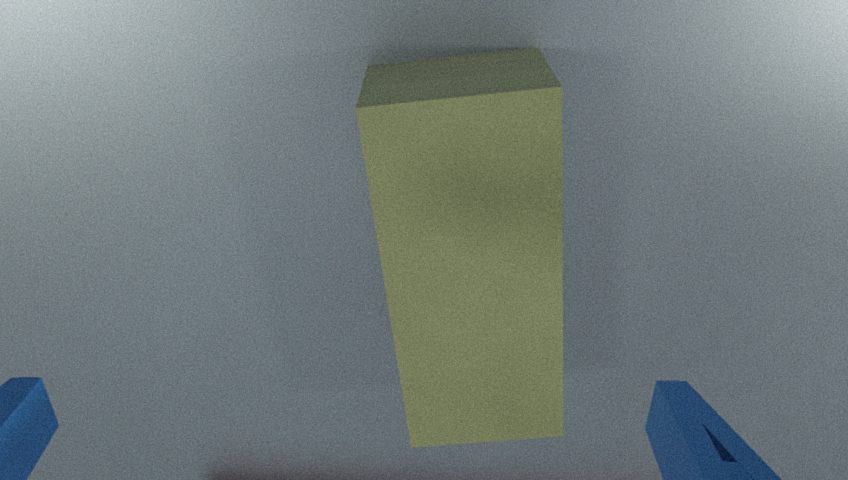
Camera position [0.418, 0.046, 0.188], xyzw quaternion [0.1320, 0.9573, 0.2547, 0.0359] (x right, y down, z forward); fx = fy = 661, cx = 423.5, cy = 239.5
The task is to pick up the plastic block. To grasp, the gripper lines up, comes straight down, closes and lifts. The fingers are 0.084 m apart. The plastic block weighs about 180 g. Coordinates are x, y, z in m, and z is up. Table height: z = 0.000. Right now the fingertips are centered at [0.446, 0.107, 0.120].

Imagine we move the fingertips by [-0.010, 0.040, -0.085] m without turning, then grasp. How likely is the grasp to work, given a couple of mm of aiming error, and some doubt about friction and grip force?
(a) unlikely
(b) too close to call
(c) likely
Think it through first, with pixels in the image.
Open fingertips: [311, 281] and [612, 283]
Their height above the table: 0.034 m
Way in: clear.
The fingers overlap it by 0.003 m from their tips.
Width at the pads: 0.049 m
Once gripped, the pads press on it about 5° from head-on.
Weight: about 180 g
Center of mass: [470, 260], 0.003 m horizontally from the middle of where it's gripped
The pads can hold that.
Answer: c

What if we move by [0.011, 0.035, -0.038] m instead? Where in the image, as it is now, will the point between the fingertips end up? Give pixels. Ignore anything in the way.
[371, 405]

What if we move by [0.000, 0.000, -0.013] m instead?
[358, 345]
